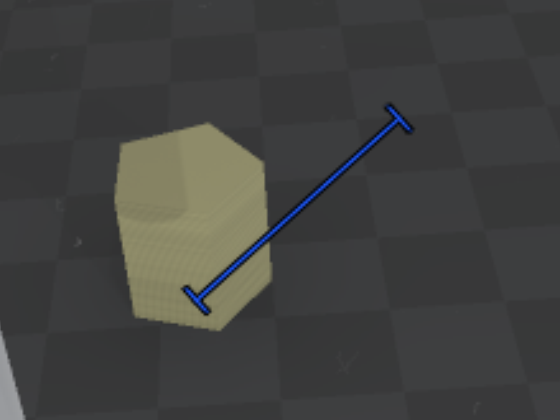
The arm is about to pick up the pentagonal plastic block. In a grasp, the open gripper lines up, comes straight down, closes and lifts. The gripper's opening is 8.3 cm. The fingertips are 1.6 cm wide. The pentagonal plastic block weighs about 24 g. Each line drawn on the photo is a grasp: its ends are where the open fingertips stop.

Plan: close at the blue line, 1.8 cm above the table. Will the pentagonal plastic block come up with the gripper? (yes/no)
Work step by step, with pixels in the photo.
Open fingertips: (196, 300) and (399, 118)
Way in: clear.
The fingers overlap it by 1.6 cm from their tips.
They only catch its edge, so the first finger pushes it aside.
Answer: no
